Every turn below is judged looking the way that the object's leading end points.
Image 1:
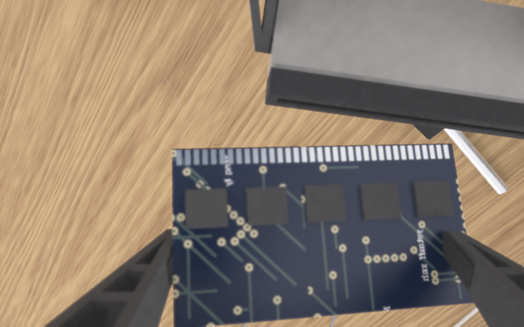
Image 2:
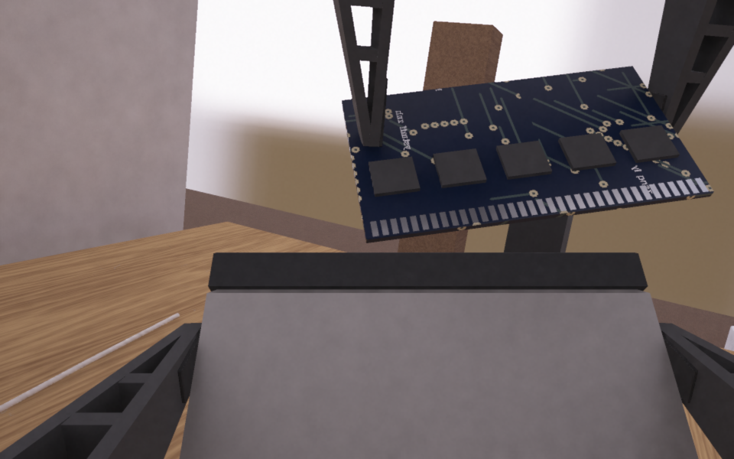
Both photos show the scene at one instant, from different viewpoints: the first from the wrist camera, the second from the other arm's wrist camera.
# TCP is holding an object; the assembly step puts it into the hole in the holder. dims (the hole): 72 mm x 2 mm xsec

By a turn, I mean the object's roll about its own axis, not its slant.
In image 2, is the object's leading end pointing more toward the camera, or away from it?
toward

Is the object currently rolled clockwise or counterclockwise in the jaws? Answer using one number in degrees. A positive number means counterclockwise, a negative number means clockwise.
-9

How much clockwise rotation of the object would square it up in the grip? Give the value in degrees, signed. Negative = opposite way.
-9
